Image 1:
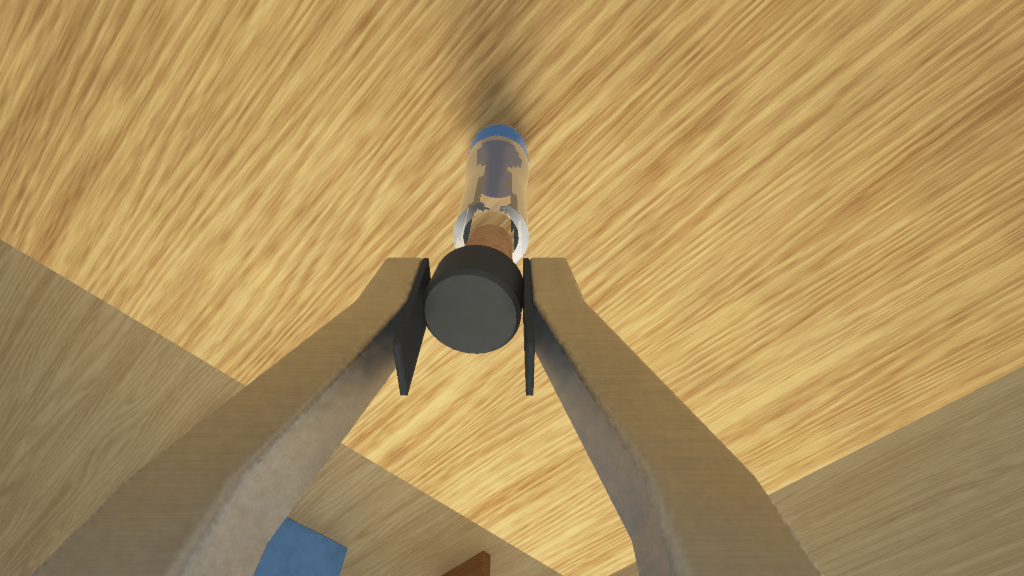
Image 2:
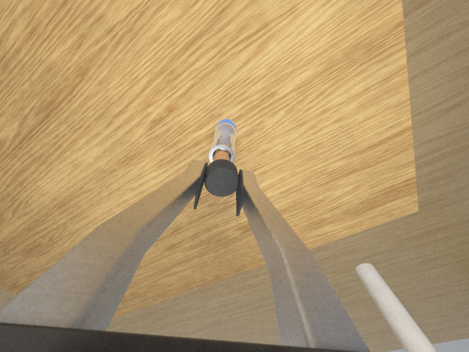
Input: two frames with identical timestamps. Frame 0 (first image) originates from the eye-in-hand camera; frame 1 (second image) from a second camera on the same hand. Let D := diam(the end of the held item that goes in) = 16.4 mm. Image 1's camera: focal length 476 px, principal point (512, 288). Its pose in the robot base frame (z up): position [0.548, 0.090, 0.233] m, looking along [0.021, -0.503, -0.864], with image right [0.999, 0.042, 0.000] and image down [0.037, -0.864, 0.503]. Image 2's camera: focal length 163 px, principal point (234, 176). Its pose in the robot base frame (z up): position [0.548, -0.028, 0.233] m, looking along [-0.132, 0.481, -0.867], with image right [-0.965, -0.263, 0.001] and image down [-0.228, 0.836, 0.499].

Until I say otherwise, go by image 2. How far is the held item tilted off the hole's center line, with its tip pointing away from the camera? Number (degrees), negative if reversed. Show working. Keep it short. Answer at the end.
If it were straight, the held item would be seen about 24° from end-on
It's seen about 25° from end-on
Its rear end leans 25 - 24 = 1° farther from the camera, so its tip points closer to the camera
So: -1

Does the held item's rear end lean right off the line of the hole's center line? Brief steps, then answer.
Tip at (221, 157)
30 mm back along its center line: (221, 176)
If it were straight, that would be at (218, 175)
The difference has a component of 3.4 px right
At about 1.43 px/mm, that's 3.4 / 1.43 = 2.4 mm
Its rear end leans asin(2.4 / 30) = 5° that way, so its tip points left
So: Yes

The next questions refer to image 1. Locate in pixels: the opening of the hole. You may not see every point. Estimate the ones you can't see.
(490, 237)

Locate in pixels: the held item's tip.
(491, 244)

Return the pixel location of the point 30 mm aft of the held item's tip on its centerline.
(476, 294)

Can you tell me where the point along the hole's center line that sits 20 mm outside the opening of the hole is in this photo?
(488, 268)

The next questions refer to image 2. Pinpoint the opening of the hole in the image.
(221, 157)

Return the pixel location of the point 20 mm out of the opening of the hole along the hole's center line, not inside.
(220, 167)

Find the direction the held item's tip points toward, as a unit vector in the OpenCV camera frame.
[-0.08, -0.53, 0.85]

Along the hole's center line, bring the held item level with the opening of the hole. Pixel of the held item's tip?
(221, 156)

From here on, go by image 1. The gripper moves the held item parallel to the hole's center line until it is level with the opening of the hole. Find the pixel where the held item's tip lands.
(491, 240)

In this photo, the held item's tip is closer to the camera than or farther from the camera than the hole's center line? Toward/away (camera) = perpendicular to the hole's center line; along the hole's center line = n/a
Farther
